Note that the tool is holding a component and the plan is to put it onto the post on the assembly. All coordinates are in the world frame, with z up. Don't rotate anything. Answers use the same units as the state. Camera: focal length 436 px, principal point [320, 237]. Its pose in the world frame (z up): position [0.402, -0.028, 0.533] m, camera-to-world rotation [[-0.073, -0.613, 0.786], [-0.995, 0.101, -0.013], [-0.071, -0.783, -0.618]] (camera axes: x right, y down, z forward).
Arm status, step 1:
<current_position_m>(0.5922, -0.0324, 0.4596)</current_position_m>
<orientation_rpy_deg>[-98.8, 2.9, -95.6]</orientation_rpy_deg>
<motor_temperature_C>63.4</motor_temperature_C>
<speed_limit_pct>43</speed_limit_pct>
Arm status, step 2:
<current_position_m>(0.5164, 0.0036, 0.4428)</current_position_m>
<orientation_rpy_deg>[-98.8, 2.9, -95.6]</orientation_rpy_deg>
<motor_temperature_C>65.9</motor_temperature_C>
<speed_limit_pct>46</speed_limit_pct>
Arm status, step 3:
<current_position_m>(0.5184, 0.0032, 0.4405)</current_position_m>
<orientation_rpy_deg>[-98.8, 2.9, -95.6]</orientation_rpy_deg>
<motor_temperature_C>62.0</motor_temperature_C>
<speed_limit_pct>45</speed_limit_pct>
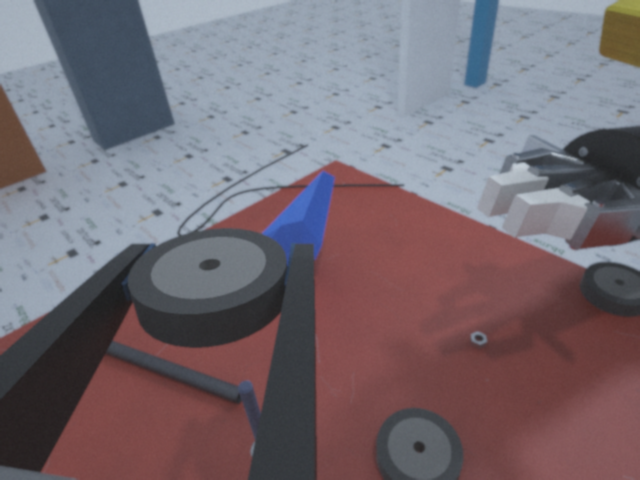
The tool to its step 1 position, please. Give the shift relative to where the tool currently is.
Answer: (0.0738, -0.0356, 0.0191)

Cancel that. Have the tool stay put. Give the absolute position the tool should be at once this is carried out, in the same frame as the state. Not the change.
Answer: (0.5184, 0.0032, 0.4405)
